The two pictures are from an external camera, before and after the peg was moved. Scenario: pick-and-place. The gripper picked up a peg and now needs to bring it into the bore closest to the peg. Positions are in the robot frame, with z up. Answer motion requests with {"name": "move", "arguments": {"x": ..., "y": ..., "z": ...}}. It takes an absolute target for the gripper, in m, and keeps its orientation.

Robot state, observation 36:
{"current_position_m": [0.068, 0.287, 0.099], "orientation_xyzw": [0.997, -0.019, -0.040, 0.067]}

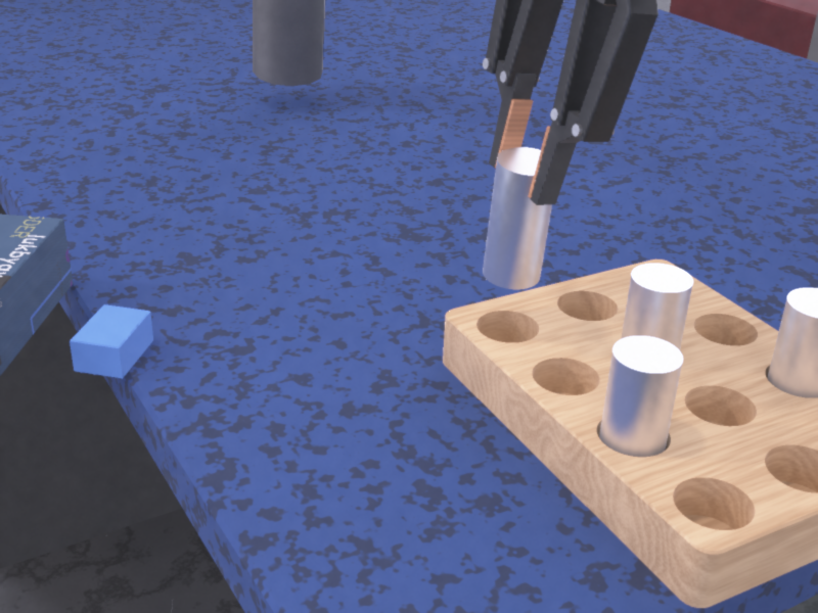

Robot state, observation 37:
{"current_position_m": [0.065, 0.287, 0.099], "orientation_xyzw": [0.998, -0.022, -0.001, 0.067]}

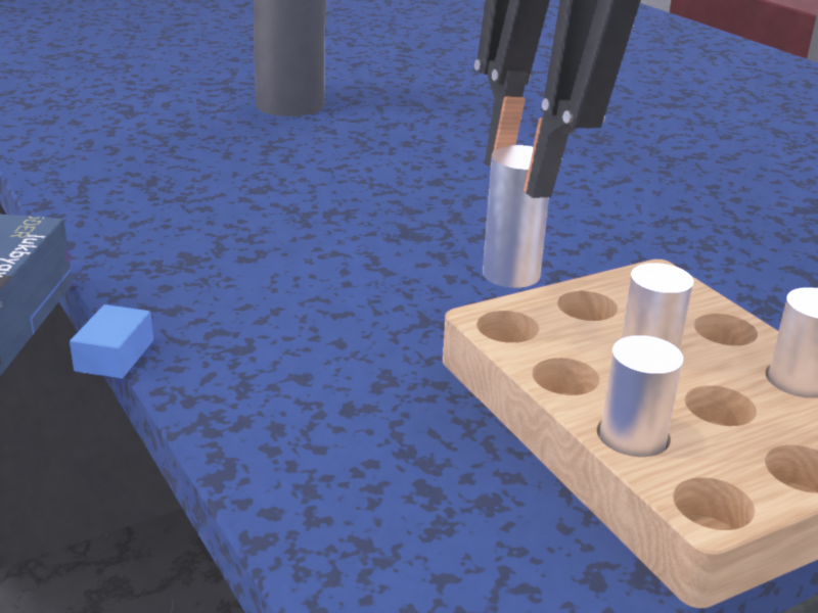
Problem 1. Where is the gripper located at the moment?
[0.065, 0.287, 0.099]

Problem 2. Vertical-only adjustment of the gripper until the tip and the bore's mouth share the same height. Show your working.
Now at [0.065, 0.287, 0.099]
Move by [0.000, 0.000, -0.027]
x: 0.065 + 0.000 = 0.065
y: 0.287 + 0.000 = 0.287
z: 0.099 - 0.027 = 0.072
So: {"name": "move", "arguments": {"x": 0.065, "y": 0.287, "z": 0.072}}
